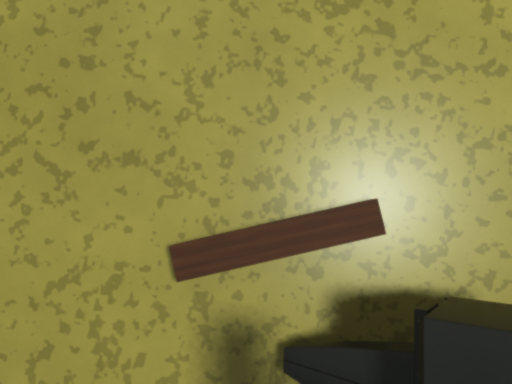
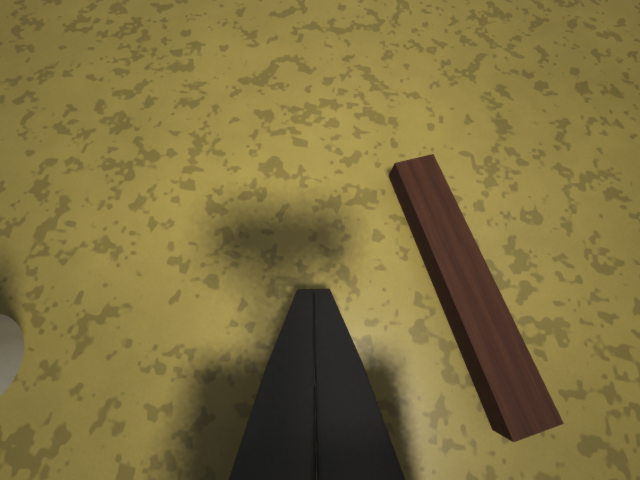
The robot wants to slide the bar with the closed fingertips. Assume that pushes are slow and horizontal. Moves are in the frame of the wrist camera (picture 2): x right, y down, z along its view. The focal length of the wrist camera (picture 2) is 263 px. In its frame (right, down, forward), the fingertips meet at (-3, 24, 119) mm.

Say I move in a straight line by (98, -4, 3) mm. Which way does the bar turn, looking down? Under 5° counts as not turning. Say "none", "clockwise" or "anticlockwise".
anticlockwise
